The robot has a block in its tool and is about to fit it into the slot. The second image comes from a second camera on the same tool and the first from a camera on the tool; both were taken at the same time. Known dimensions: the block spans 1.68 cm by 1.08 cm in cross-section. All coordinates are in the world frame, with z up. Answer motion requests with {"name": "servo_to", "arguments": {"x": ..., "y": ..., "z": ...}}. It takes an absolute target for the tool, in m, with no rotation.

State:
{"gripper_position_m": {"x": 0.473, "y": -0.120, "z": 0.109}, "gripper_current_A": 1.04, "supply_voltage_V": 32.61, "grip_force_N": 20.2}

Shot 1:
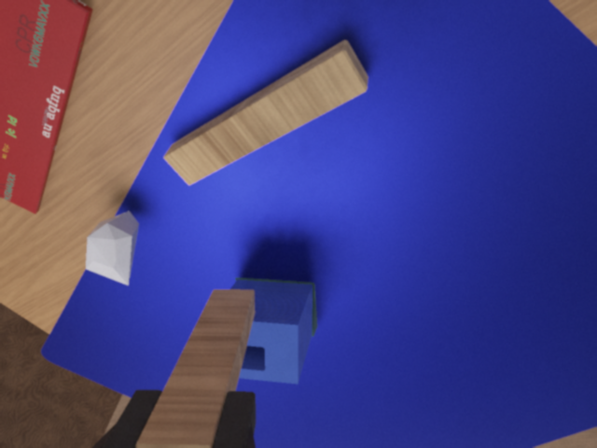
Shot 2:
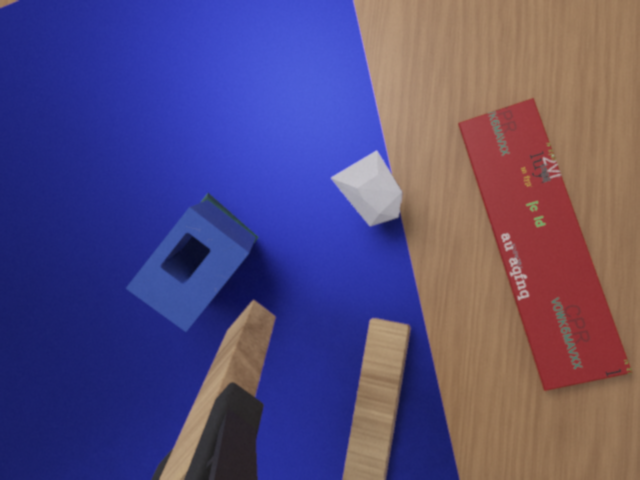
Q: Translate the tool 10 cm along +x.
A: {"name": "servo_to", "arguments": {"x": 0.573, "y": -0.120, "z": 0.109}}
